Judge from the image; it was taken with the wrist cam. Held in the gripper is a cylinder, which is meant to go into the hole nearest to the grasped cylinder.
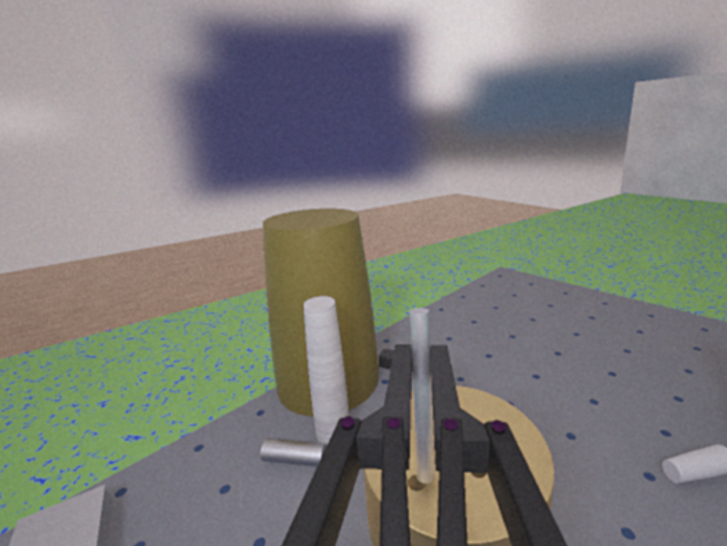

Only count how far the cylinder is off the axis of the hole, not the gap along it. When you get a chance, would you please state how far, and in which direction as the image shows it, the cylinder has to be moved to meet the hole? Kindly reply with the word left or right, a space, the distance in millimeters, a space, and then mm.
left 4.3 mm
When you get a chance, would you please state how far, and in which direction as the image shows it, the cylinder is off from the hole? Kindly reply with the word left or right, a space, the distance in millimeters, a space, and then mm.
right 4.3 mm
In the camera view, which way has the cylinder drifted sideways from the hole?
To the right
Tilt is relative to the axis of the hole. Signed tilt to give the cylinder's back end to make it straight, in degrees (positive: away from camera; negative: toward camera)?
-10°
